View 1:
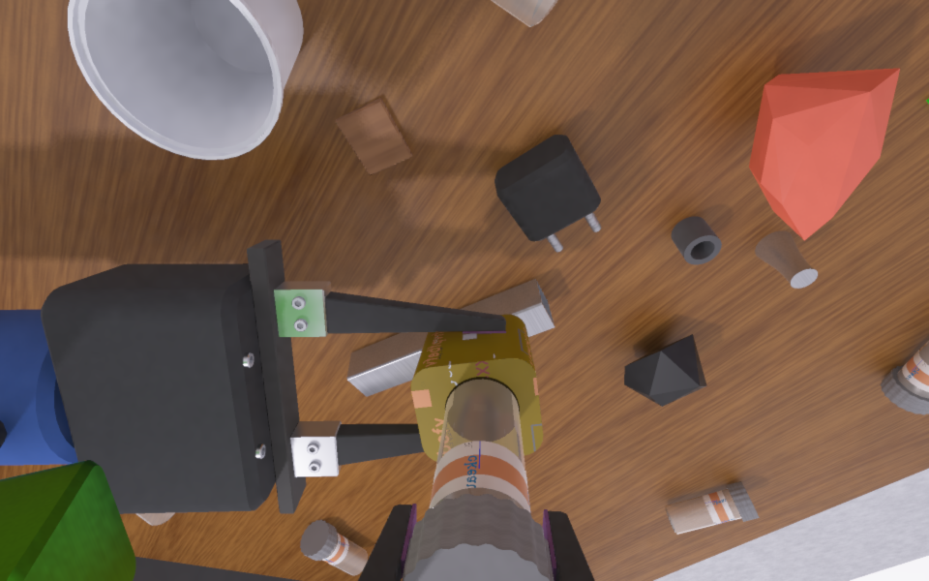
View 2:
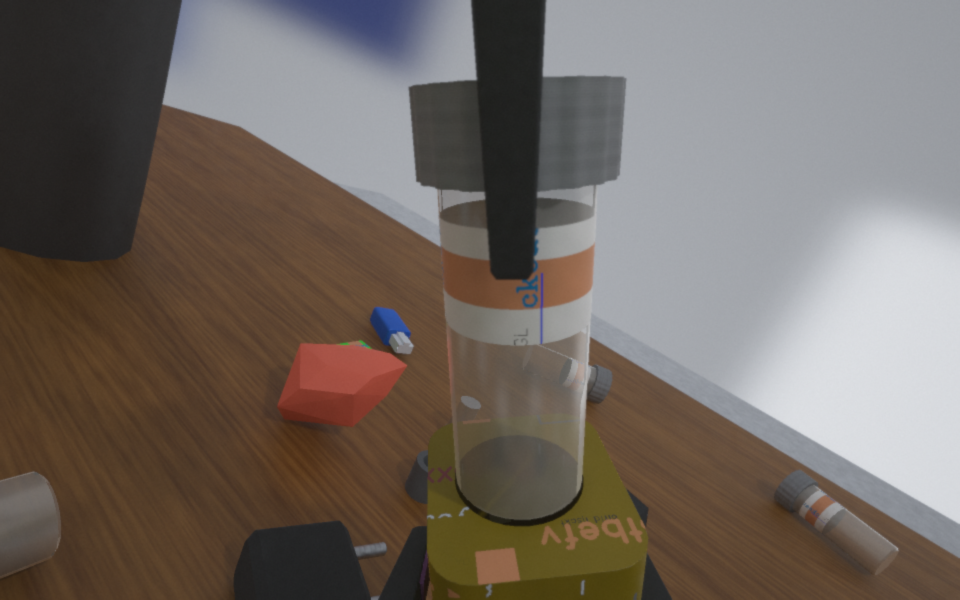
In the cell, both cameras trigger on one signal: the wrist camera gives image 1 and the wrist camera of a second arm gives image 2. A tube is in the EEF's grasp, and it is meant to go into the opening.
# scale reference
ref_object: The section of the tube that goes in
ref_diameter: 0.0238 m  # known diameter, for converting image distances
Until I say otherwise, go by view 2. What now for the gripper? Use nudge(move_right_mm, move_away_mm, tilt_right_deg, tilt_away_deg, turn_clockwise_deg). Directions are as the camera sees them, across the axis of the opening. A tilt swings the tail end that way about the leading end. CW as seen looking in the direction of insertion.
nudge(0.0, 0.0, 0, 0, 0)
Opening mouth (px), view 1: (482, 410)
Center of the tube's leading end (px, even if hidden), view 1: (482, 410)
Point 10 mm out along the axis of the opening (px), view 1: (481, 427)
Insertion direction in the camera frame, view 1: [0.05, -0.29, 0.96]
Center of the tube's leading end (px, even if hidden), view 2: (518, 474)
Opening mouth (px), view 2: (518, 475)
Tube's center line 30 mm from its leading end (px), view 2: (517, 333)
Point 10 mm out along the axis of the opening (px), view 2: (518, 432)
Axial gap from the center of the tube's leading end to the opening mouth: 0 mm
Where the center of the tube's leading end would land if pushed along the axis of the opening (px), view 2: (518, 475)
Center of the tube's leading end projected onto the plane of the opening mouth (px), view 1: (482, 410)
